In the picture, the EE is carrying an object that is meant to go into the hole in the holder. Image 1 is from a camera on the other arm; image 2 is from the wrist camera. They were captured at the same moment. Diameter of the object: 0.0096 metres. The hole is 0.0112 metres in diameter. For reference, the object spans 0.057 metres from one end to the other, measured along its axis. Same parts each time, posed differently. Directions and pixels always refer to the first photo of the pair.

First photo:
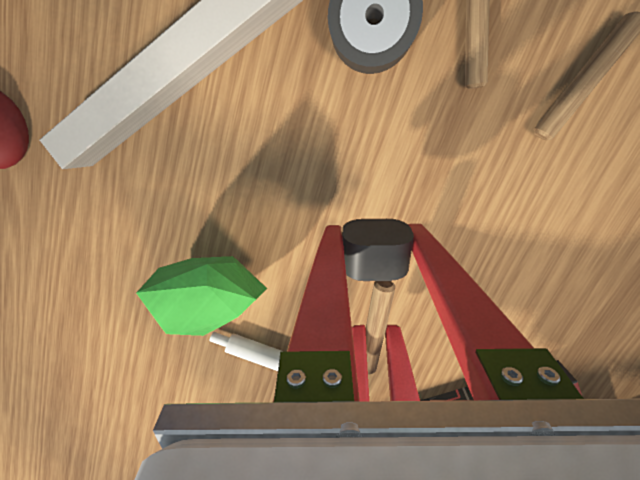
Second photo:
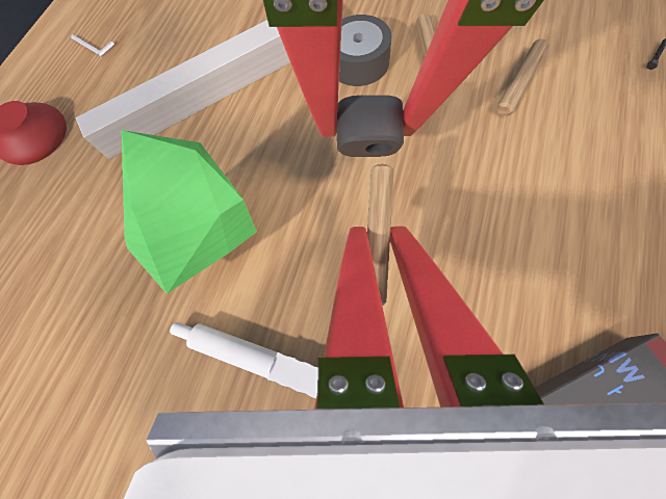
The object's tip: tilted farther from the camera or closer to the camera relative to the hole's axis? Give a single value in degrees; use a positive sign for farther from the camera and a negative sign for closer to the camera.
2
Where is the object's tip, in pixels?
(385, 282)
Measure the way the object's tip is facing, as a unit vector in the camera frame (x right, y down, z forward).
[0.06, -0.85, -0.52]
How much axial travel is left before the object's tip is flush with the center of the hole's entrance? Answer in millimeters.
8 mm

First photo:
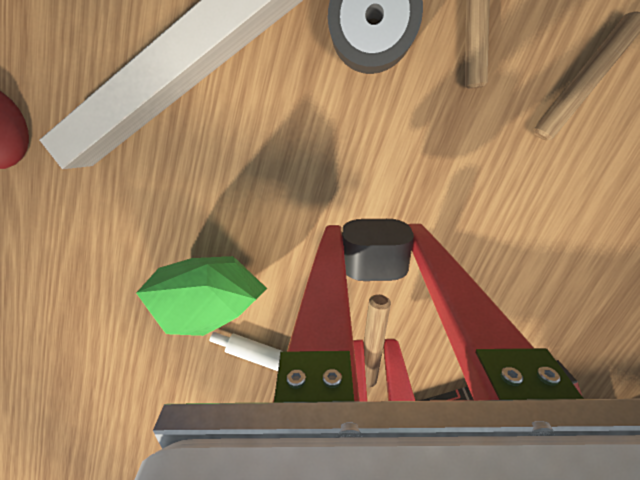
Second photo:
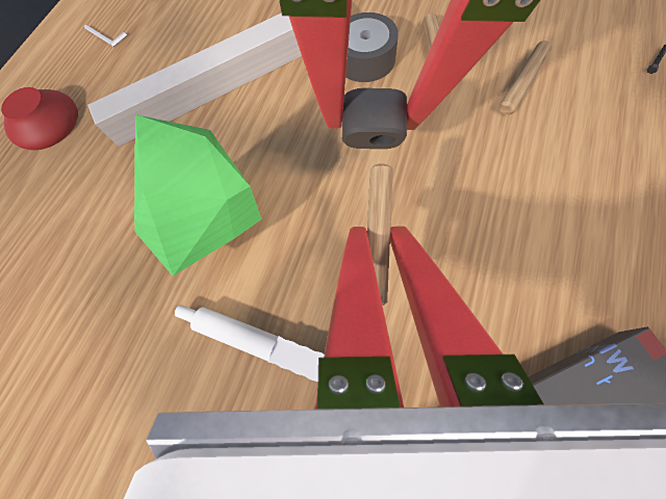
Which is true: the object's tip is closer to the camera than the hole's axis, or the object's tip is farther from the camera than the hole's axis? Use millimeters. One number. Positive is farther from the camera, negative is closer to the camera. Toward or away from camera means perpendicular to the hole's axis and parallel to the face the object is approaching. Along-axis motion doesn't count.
-5
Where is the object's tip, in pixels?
(380, 299)
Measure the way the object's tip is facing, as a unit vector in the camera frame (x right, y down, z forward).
[0.02, -0.84, -0.54]
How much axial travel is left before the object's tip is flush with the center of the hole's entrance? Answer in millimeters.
13 mm

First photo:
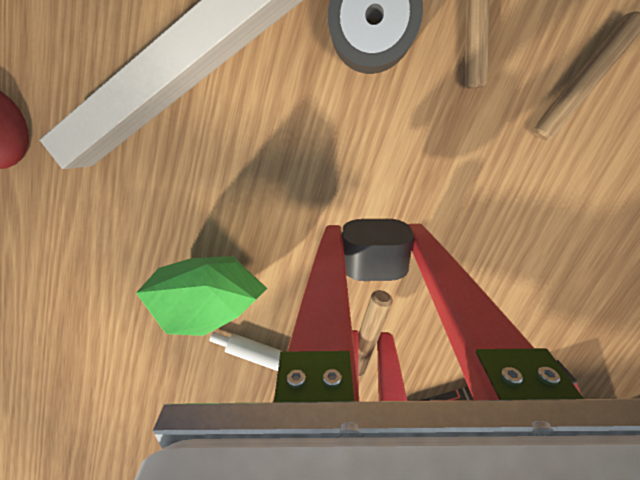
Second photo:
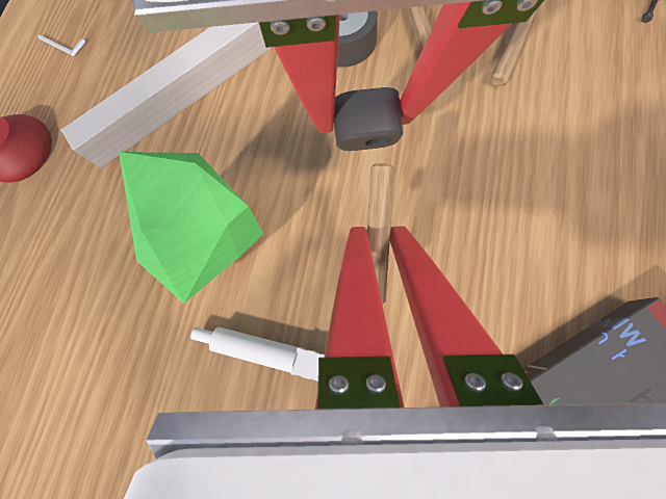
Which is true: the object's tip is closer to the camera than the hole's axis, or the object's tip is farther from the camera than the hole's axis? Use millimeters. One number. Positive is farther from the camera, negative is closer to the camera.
-5
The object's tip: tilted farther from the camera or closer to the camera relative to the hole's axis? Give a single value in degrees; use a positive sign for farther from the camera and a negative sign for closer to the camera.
-3
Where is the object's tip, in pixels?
(382, 296)
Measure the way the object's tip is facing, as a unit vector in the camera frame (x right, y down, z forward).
[0.13, -0.78, -0.61]
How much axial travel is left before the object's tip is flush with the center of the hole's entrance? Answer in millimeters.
11 mm

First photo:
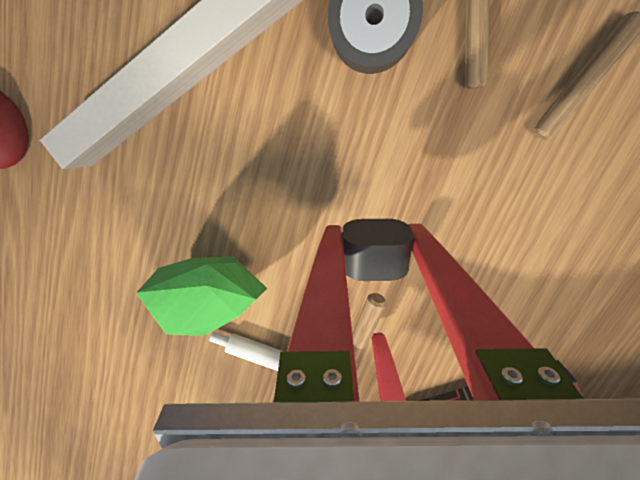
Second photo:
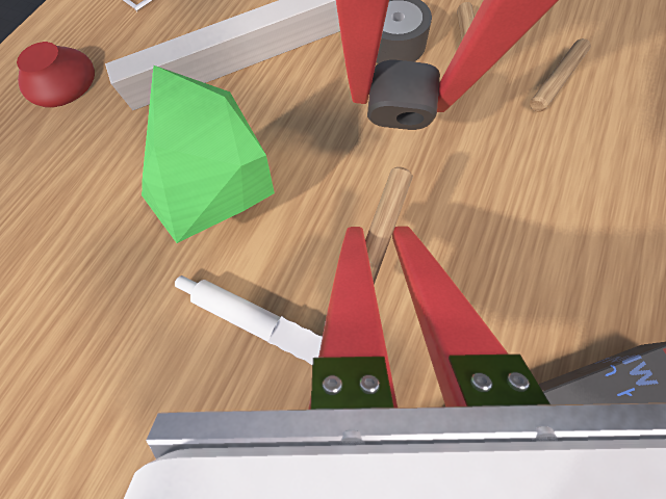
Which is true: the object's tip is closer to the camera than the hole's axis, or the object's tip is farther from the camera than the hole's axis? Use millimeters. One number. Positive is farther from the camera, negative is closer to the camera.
4
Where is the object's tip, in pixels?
(378, 298)
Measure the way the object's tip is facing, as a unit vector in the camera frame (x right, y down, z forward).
[0.22, -0.82, -0.52]
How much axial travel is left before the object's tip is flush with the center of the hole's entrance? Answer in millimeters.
21 mm

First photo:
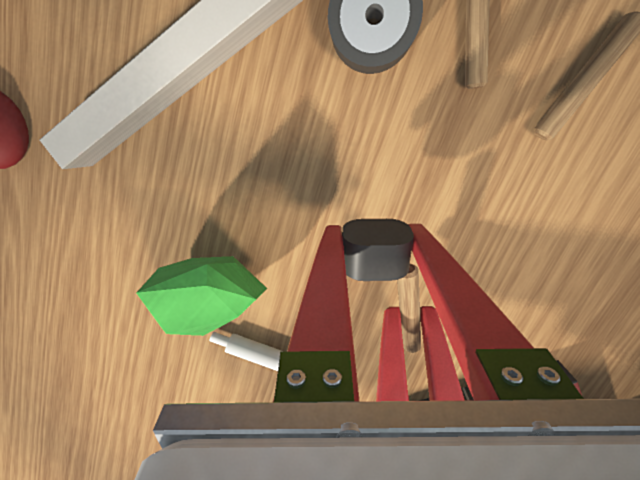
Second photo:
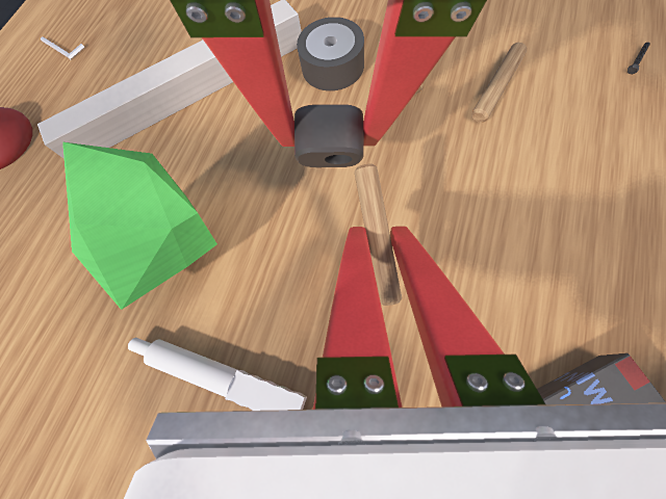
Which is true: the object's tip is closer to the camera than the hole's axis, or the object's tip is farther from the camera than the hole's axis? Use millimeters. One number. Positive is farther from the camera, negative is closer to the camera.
5
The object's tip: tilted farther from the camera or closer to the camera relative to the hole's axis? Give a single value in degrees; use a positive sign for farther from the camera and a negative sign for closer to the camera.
-7
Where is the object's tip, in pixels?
(407, 268)
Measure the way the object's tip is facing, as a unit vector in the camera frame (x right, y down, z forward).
[-0.20, -0.78, -0.59]
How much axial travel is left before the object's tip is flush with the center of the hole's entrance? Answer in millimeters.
2 mm
